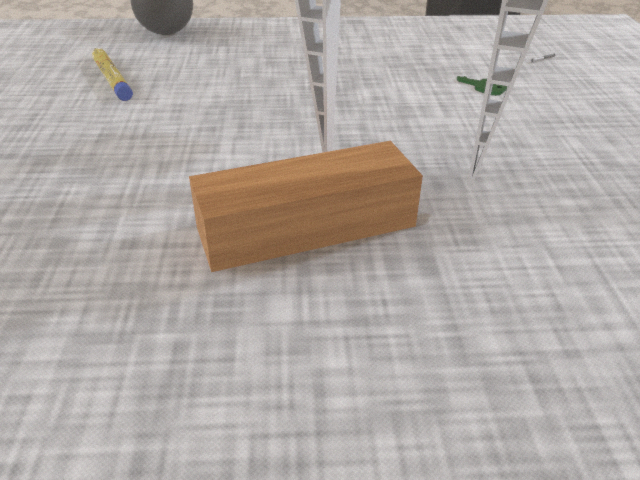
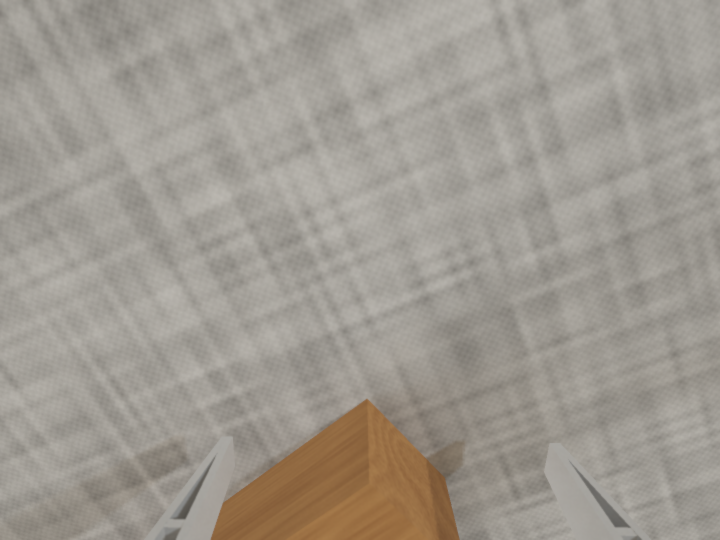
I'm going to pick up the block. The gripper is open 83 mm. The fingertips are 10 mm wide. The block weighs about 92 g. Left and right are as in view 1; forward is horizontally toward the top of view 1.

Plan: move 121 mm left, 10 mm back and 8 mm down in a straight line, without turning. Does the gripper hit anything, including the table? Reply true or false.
true
